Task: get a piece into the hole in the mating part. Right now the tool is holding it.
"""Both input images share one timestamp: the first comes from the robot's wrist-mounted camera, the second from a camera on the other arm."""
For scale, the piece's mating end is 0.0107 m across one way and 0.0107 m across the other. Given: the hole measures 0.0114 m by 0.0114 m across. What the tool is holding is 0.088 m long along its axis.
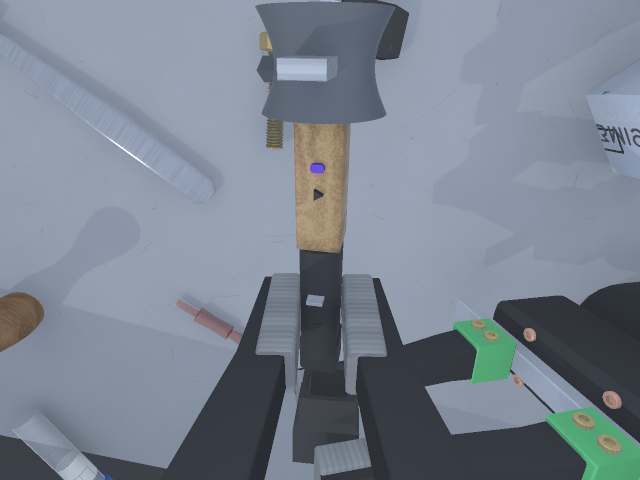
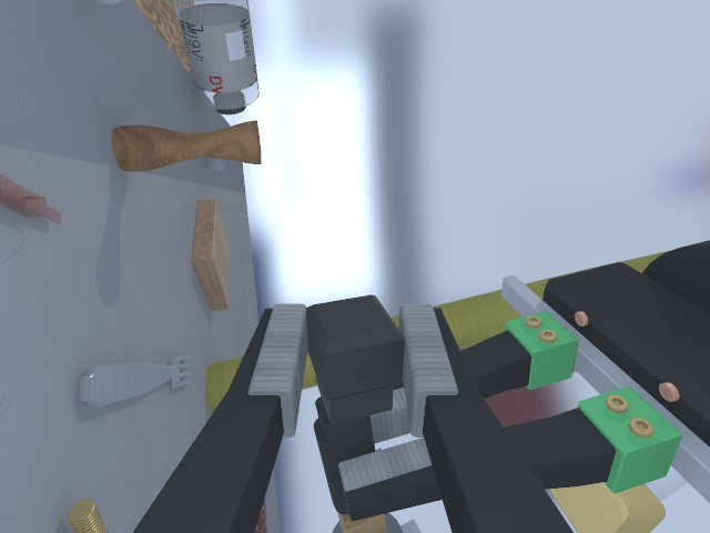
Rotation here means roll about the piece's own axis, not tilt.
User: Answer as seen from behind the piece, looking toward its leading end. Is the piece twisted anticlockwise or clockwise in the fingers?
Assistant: Clockwise
